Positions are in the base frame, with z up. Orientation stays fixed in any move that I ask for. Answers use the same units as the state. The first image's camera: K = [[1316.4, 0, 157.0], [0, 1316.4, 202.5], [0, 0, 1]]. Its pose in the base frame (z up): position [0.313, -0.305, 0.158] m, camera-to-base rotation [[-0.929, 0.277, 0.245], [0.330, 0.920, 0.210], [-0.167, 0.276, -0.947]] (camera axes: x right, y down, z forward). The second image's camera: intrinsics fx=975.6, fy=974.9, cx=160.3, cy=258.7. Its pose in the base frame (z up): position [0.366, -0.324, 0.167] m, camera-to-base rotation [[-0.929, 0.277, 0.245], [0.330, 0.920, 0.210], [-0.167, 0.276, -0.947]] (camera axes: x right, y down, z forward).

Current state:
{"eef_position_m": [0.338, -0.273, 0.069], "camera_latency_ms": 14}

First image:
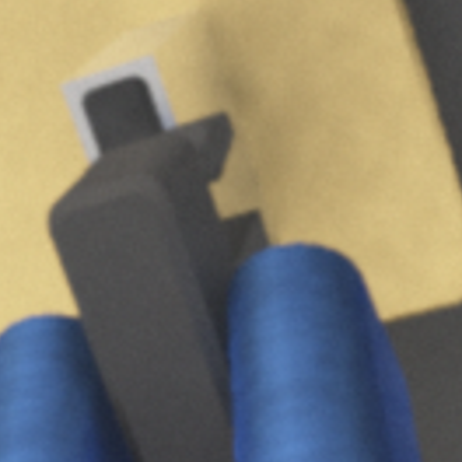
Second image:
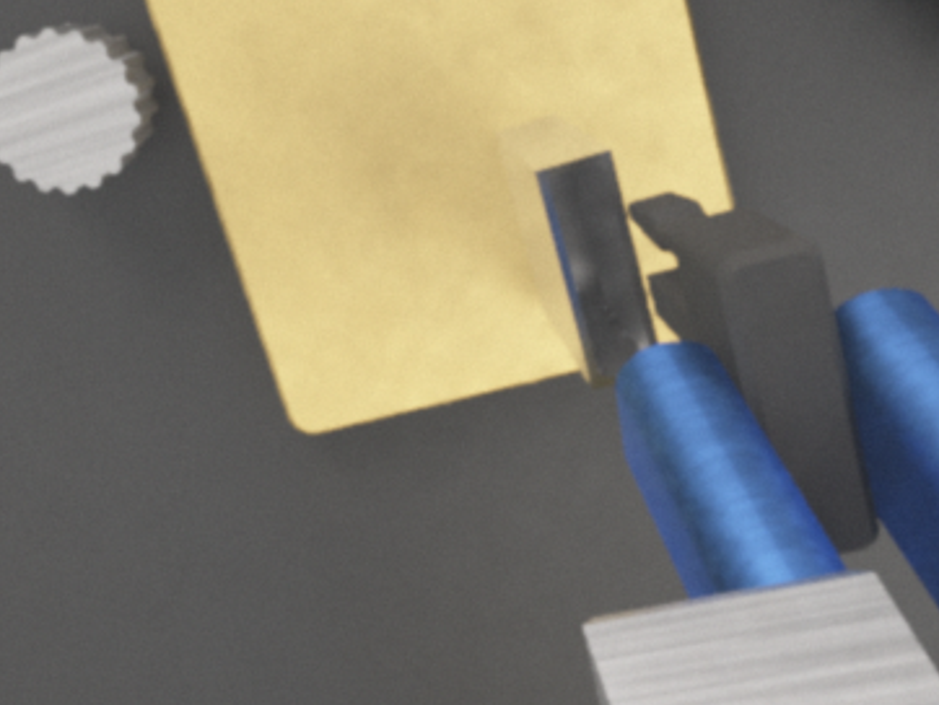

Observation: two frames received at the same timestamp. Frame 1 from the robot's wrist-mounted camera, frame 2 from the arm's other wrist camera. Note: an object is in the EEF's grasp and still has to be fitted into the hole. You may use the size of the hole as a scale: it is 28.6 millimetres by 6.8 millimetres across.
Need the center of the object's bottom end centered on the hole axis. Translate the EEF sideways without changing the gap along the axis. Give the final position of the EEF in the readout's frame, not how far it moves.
[0.345, -0.276, 0.069]
